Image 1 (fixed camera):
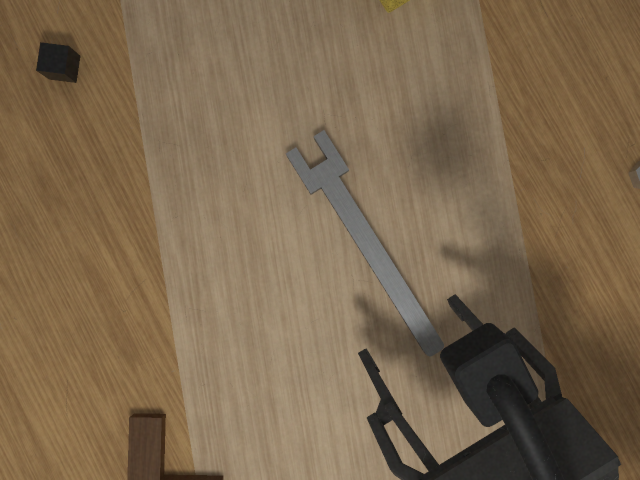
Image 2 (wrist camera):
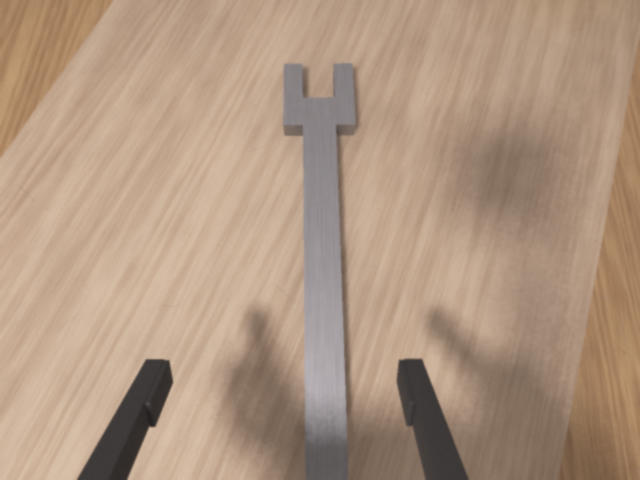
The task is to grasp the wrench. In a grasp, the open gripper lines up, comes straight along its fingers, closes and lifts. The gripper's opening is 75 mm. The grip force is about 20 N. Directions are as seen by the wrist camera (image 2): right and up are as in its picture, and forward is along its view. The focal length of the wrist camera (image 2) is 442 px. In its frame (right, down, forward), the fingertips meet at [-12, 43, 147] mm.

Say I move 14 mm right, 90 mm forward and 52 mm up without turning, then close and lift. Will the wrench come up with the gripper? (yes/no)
yes
